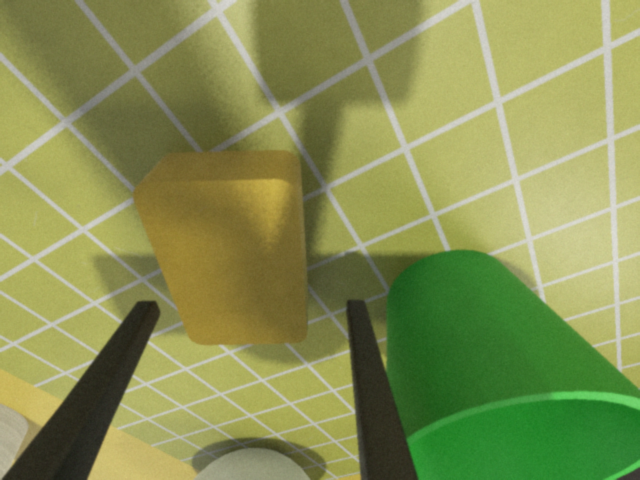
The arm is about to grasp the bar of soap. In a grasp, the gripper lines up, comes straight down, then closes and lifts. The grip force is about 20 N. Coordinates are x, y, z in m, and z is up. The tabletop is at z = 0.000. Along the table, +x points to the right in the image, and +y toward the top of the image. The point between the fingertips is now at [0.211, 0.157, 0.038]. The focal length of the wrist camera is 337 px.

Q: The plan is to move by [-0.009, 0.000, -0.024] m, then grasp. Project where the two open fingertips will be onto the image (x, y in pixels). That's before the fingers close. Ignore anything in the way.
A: [158, 263] and [320, 263]

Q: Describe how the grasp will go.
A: It's held firmly, and lifts cleanly.
